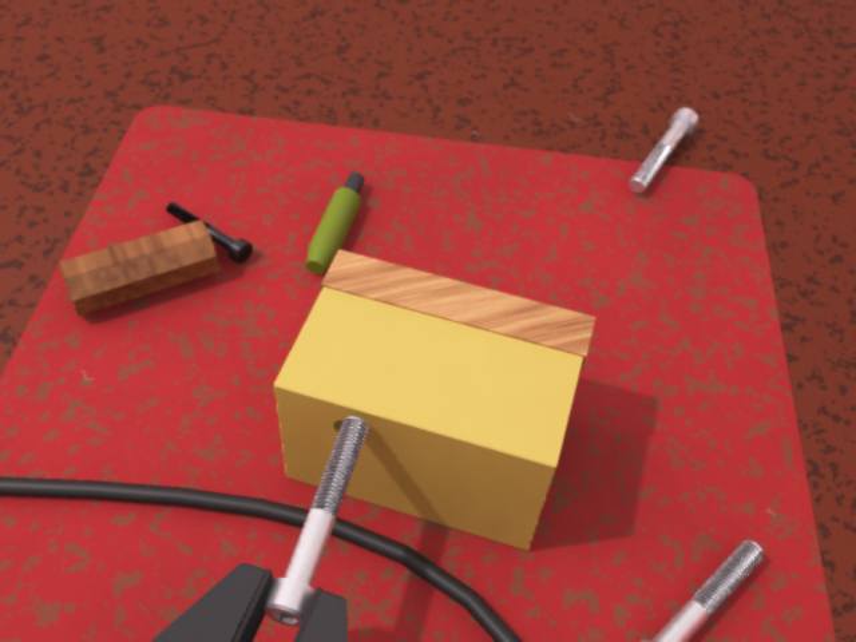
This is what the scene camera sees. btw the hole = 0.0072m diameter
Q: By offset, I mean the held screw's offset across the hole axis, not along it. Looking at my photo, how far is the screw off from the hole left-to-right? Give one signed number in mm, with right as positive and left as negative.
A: +1.2 mm
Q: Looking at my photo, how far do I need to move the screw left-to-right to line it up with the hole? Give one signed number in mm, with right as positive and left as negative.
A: -1.2 mm
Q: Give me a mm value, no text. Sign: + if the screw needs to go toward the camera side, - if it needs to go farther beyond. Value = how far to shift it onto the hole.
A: -6.1
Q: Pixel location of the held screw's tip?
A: [356, 423]
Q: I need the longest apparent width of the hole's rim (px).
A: 31 px
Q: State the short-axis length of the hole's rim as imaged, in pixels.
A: 16 px
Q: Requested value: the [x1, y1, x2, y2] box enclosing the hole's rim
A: [333, 420, 362, 439]
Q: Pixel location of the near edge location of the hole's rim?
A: [351, 422]
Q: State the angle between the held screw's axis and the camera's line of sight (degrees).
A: 59°
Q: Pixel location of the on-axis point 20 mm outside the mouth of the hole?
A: [316, 504]
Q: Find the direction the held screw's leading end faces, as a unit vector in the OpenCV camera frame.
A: [0.25, -0.74, 0.62]
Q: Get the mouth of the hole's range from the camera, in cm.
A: 20.8 cm
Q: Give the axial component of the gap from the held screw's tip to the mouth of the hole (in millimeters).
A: 1.2 mm
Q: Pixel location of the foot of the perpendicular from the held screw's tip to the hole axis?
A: [346, 434]
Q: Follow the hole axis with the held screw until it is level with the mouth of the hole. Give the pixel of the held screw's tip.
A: [358, 419]
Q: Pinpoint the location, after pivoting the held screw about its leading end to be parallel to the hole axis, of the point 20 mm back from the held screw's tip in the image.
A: [324, 500]
